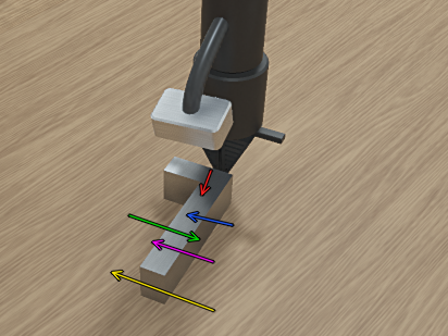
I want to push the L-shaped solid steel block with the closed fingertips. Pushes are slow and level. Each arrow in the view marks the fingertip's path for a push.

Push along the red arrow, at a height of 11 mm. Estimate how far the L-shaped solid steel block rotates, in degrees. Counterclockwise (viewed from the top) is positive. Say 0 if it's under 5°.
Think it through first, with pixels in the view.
The push goes from (211, 170) to (202, 194).
In the view, it goes mostly down.
The center of mass is at (188, 221). Projected to the push's height, it's at (188, 226).
The push's line passes through the center of mass.
Pushing down, through the center of mass, slides it with almost no turn.
Answer: 0
